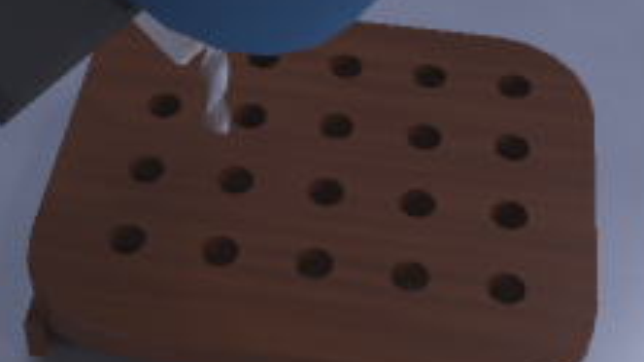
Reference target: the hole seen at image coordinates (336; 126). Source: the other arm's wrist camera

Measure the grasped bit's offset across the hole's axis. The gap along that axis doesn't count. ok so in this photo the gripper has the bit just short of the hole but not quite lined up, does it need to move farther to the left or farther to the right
farther to the right
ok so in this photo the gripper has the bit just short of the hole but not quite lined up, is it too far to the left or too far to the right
too far to the left
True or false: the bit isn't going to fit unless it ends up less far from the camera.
False
